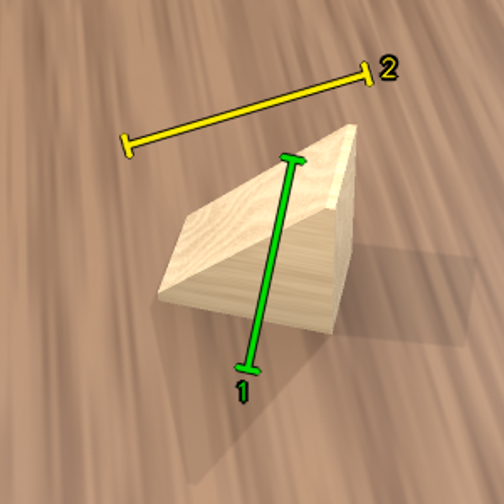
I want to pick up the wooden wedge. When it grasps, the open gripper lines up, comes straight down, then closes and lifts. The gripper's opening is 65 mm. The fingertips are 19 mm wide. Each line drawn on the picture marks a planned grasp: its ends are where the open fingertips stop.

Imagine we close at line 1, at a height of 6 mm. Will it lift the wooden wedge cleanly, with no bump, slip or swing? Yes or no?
Yes
